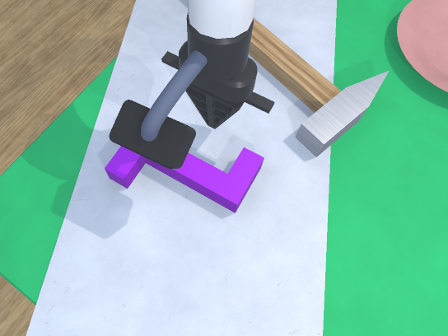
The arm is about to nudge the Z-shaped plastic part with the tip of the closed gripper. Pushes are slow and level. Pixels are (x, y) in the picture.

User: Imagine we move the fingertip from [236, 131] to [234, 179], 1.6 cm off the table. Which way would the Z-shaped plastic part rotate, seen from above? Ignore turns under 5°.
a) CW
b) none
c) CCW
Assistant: a
